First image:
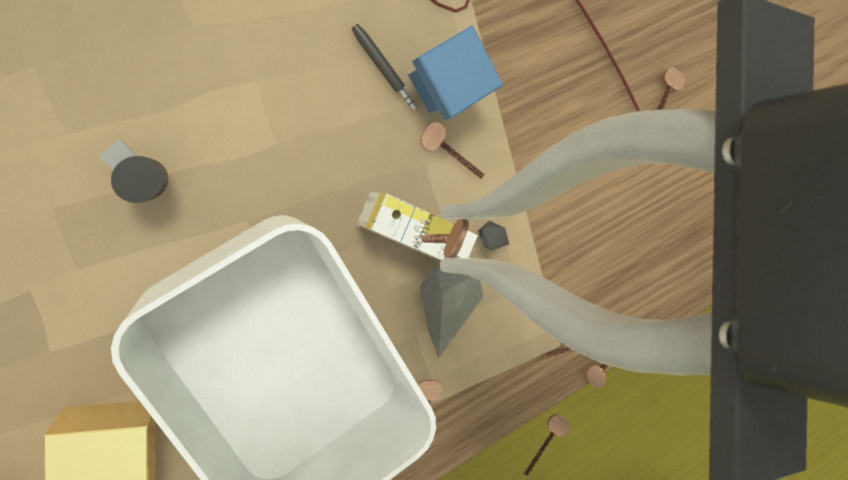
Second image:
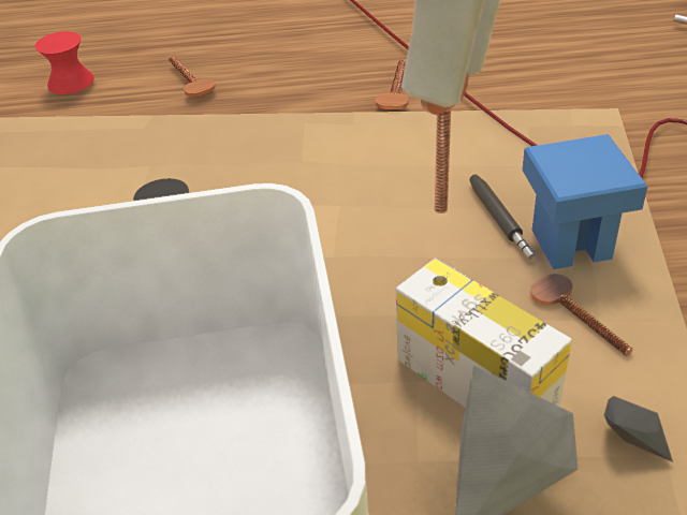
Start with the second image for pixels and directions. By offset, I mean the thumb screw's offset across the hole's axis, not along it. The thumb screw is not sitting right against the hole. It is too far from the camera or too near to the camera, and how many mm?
Too near to the camera, by 9.0 mm.

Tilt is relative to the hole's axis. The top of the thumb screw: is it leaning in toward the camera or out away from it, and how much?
Out away from the camera, 5 degrees
